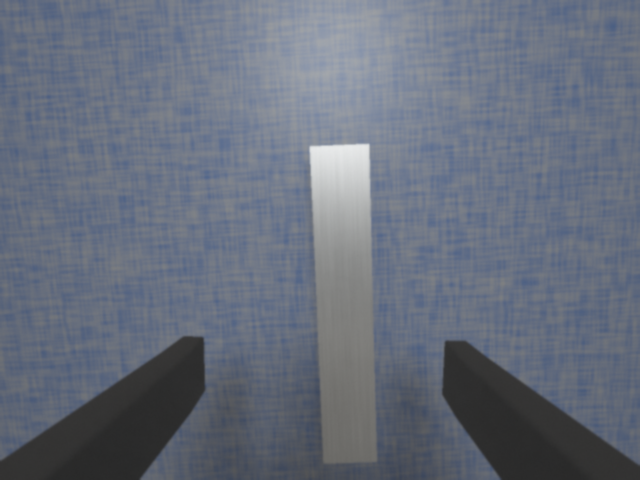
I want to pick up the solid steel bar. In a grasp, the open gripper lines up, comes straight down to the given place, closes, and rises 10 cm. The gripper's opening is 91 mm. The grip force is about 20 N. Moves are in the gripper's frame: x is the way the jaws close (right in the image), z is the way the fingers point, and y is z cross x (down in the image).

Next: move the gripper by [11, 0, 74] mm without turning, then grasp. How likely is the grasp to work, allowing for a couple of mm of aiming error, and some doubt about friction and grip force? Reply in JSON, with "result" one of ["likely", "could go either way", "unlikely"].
{"result": "could go either way"}
